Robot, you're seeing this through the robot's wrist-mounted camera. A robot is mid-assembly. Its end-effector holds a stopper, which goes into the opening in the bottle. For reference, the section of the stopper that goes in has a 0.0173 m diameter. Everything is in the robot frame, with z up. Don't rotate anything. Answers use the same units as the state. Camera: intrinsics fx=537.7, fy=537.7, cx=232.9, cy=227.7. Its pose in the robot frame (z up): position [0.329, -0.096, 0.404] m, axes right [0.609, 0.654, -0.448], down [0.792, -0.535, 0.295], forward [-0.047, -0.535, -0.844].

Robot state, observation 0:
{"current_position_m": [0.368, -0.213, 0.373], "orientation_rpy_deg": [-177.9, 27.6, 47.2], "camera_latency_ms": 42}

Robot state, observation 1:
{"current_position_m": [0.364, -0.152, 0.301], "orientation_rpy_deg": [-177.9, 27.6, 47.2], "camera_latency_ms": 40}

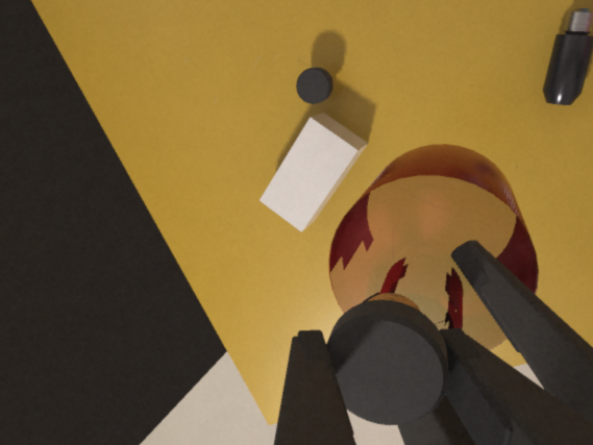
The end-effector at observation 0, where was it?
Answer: [0.368, -0.213, 0.373]
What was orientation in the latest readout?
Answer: [-177.9, 27.6, 47.2]
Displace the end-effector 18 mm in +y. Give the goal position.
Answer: [0.364, -0.134, 0.301]
